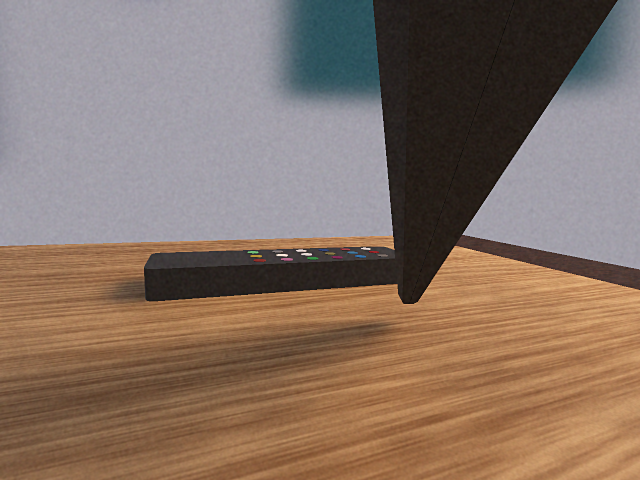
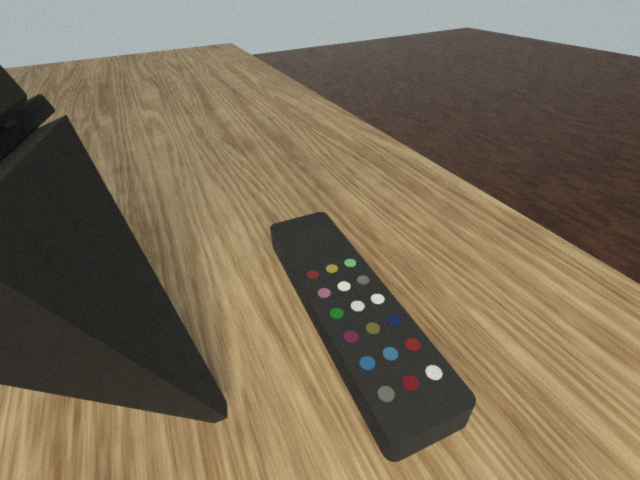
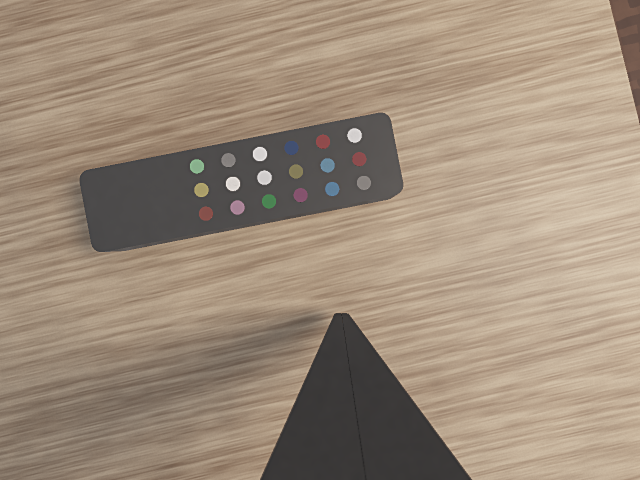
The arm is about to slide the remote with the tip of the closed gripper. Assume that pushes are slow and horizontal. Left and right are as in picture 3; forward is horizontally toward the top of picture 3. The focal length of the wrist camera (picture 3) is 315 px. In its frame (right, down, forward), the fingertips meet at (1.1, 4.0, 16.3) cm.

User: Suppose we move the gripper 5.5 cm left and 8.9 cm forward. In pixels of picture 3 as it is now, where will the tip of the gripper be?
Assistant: (234, 144)

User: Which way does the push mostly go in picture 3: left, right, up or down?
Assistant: up

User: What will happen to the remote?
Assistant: It slides, and turns counterclockwise by about 20° (seen from above).

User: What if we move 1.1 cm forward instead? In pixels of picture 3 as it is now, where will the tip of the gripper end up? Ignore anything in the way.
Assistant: (341, 294)
